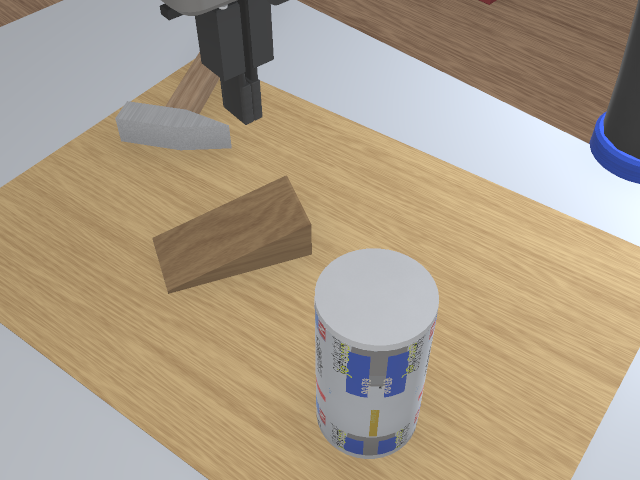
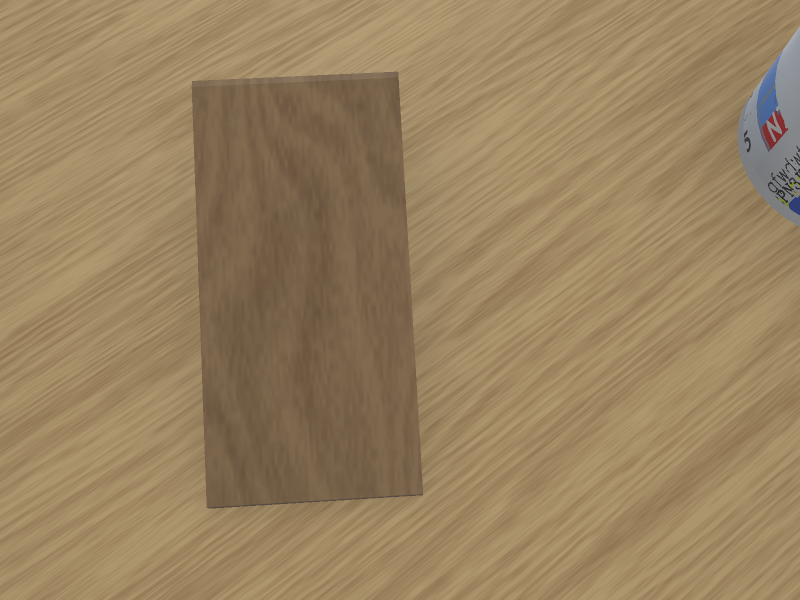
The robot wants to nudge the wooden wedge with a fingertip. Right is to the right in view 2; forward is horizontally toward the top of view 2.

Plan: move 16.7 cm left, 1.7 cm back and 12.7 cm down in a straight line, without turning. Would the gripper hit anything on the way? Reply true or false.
true
